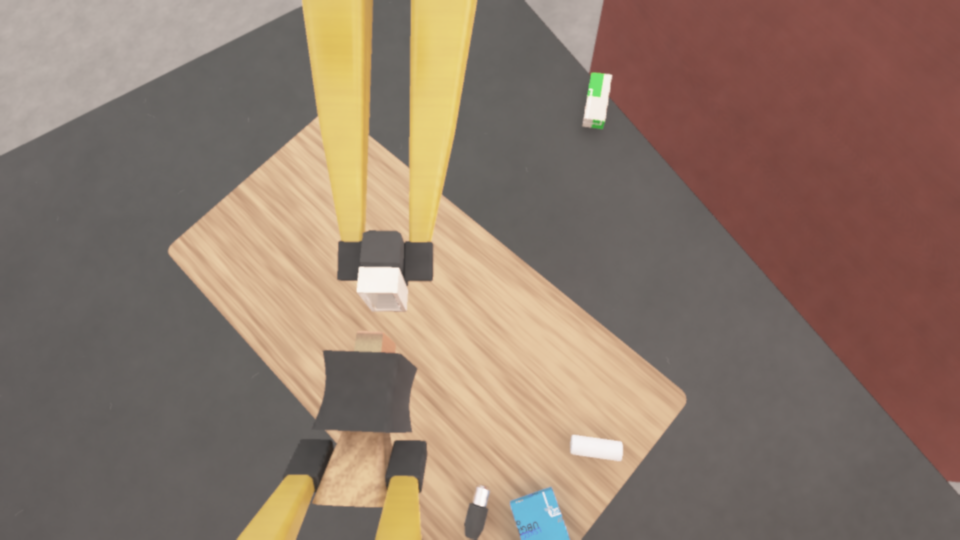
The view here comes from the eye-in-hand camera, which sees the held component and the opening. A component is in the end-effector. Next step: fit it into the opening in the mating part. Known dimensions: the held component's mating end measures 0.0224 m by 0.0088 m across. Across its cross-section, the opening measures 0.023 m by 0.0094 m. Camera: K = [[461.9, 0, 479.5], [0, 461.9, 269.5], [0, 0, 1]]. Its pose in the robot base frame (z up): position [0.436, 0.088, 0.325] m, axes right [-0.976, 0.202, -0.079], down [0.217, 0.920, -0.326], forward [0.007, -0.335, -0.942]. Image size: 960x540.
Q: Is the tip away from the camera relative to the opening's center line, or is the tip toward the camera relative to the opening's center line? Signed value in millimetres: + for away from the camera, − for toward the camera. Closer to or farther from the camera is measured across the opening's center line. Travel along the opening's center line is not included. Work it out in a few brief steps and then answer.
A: Tip at (377, 337), opening at (383, 302)
Gap along the axis ≈ 13.9 mm
Pushed straight in, it lands at (380, 299)
Its miss has a component of 3.3 px toward the camera
Scale that way ≈ 0.7 px/mm
Offset = 3.3 / 0.7 = 4.7 mm
Answer: -4.7

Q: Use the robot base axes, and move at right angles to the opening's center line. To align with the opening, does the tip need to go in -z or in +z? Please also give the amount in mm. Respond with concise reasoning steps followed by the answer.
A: Move right ≈ 1.1 mm, along [-0.93, 0.20, -0.29]
Move away from the camera ≈ 4.7 mm, along [0.29, -0.06, -0.96]
z: 1.1 × -0.29 + 4.7 × -0.96 = -4.8 mm
Answer: -z, 4.8 mm

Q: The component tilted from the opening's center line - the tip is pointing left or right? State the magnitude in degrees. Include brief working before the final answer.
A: Tip at (377, 337)
50 mm back along its center line: (359, 494)
If it were straight, that would be at (364, 495)
The difference has a component of 4.9 px left
At about 3.26 px/mm, that's 4.9 / 3.26 = 1.5 mm
Its tail end leans asin(1.5 / 50) = 2° that way, so its tip points right
Answer: Right, 2 degrees

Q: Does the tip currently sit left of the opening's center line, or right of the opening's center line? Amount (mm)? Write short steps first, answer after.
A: Tip at (377, 337), opening at (383, 302)
Gap along the axis ≈ 13.9 mm
Pushed straight in, it lands at (380, 299)
Its miss has a component of 3.1 px left
Scale that way ≈ 2.8 px/mm
Offset = 3.1 / 2.8 = 1.1 mm
Answer: Left, 1.1 mm

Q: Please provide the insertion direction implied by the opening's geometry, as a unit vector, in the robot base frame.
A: [-0.21, -0.98, 0.00]

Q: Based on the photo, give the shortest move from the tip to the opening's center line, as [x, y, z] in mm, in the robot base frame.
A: [0.3, -0.1, -4.8]

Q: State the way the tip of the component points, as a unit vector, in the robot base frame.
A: [-0.24, -0.97, 0.00]
